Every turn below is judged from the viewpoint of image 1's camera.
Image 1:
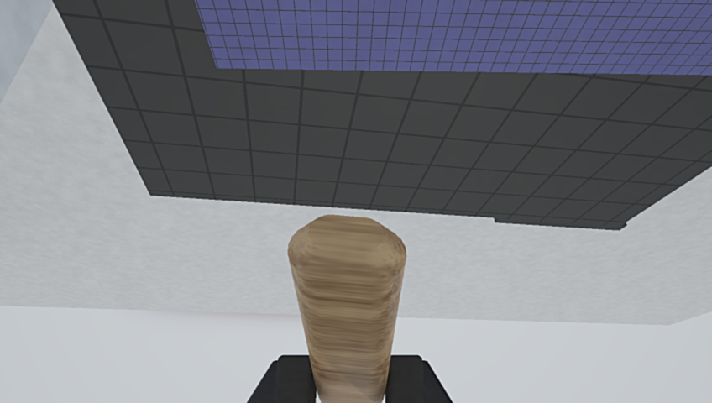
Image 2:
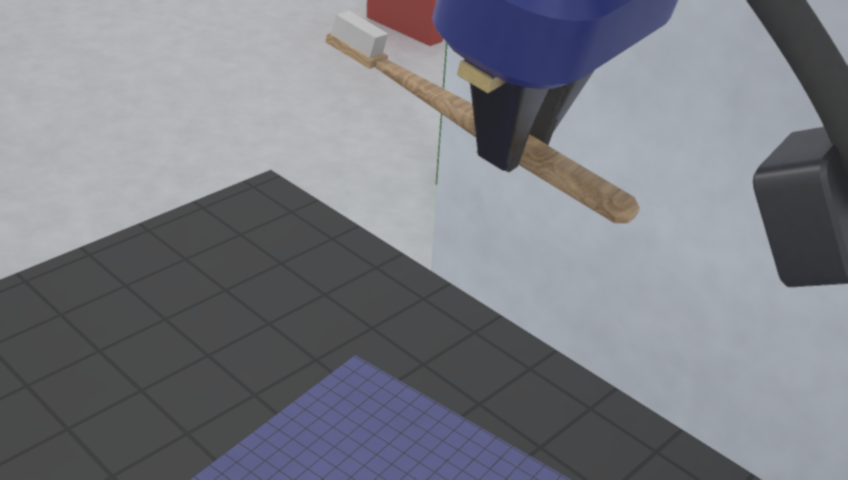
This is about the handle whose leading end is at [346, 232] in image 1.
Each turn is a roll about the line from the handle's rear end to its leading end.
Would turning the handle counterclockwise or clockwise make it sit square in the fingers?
counterclockwise
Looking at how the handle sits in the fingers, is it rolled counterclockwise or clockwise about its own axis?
clockwise
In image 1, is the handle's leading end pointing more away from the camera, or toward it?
toward
